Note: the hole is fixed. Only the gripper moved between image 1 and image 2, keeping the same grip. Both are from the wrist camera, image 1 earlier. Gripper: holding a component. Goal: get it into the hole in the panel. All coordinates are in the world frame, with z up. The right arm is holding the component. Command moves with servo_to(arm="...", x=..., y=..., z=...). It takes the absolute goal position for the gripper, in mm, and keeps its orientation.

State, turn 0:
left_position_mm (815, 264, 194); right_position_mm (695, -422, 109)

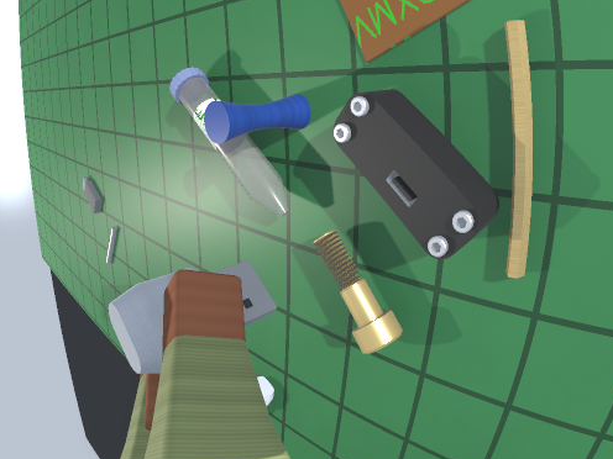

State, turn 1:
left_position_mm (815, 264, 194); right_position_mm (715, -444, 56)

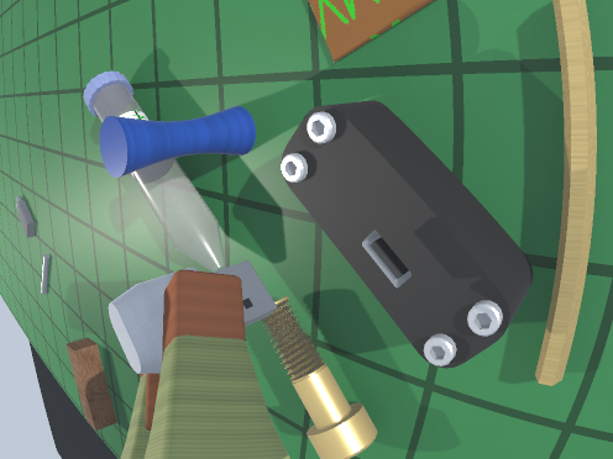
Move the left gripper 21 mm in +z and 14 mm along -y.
servo_to(arm="left", x=815, y=250, z=215)
